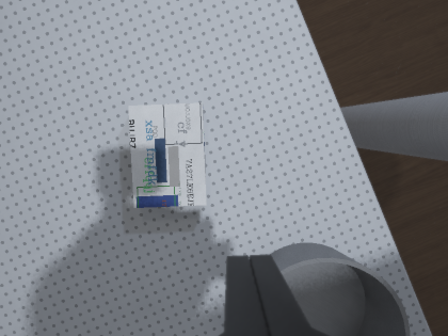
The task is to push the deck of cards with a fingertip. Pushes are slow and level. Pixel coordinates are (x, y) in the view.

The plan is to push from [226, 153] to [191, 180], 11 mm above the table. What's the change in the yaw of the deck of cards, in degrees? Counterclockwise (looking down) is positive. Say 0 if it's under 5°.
-23
